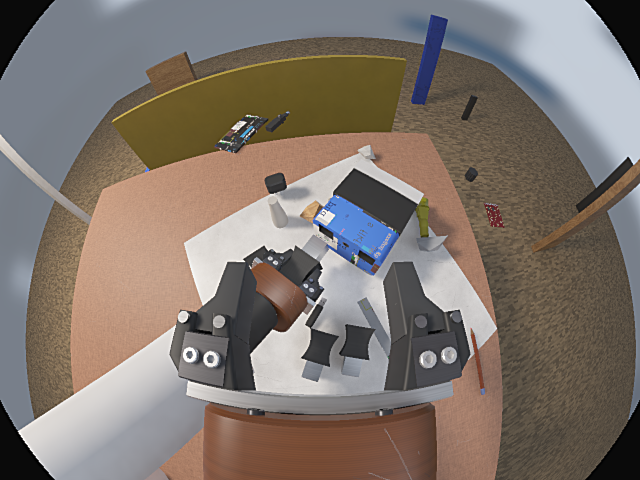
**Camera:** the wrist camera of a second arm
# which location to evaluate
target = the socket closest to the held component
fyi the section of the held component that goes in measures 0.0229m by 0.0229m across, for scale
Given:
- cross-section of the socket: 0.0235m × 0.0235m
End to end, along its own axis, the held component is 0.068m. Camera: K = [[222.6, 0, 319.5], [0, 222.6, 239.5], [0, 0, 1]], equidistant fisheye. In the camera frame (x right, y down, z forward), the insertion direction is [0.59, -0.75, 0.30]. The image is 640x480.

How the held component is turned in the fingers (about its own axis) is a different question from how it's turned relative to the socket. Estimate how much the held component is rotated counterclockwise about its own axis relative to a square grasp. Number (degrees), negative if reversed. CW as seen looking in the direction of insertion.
10

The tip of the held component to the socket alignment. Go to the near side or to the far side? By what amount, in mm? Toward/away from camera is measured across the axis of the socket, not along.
Hard to tell from this view: somewhere between 17.0 mm to the near side and 1.0 mm to the near side. A closer look or another angle would help.

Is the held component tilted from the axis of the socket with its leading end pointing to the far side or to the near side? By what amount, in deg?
5° to the near side

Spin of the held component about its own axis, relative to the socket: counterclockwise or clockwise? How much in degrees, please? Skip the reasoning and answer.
3° counterclockwise

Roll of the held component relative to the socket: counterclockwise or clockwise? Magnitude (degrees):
3° counterclockwise

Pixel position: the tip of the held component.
(321, 241)

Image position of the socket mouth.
(325, 232)

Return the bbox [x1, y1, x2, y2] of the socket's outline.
[318, 223, 333, 240]

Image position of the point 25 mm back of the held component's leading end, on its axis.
(310, 256)

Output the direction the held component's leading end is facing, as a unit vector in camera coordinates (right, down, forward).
[0.59, -0.78, 0.22]

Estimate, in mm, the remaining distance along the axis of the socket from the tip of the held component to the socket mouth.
12.0 mm

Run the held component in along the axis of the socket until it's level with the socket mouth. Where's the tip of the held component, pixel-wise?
(326, 235)
